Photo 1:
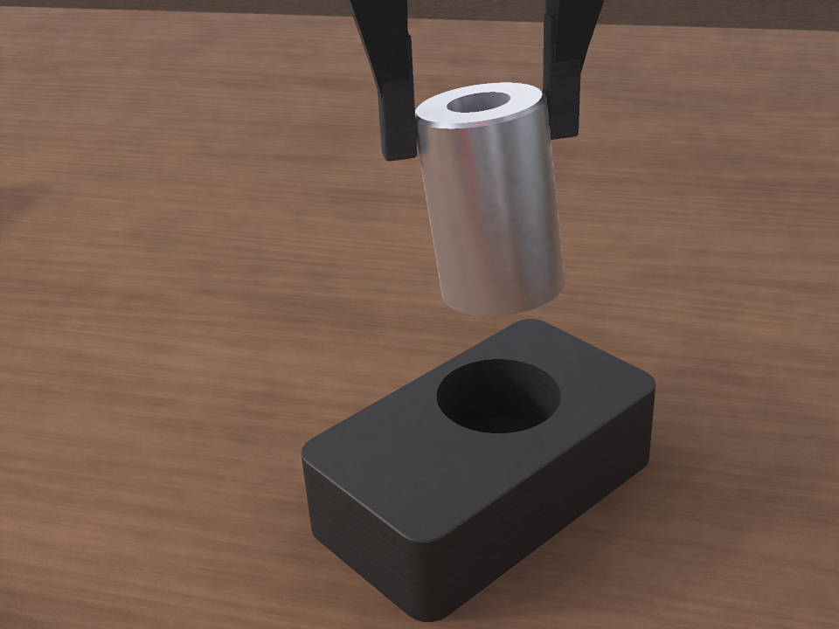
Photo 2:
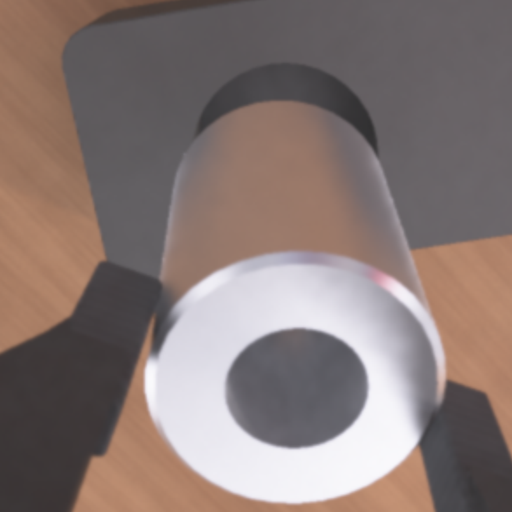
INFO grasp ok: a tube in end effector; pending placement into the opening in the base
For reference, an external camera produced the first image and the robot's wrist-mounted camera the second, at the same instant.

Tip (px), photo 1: (503, 286)

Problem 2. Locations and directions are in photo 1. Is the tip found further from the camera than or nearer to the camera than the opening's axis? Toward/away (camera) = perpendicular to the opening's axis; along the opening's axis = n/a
Nearer
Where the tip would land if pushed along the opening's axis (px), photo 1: (503, 396)
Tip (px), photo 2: (279, 201)
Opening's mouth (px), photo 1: (498, 394)

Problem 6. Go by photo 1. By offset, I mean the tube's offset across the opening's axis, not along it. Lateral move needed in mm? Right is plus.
-1.7 mm

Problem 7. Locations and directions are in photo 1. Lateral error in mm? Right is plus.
1.7 mm
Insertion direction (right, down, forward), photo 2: [0.00, -0.29, 0.96]
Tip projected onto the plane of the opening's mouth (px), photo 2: (281, 147)
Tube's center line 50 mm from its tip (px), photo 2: (294, 357)

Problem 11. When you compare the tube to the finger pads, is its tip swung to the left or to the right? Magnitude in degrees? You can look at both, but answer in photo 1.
Right, 5°

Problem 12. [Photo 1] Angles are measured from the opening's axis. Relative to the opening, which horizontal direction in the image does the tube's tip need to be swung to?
Left

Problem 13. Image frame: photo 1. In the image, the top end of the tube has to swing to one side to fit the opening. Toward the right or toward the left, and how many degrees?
Toward the right, 6°

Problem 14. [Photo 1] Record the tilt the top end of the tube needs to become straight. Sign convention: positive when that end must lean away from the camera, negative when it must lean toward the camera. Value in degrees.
-4°

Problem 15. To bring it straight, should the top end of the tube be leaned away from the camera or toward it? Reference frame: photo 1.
Lean it 4 degrees toward the camera.
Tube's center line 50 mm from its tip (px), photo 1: (481, 127)
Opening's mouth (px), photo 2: (285, 155)
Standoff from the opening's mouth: 41.1 mm
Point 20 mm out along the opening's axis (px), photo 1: (497, 342)
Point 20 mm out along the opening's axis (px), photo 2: (284, 180)
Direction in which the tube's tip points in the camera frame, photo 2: [-0.05, -0.41, 0.91]
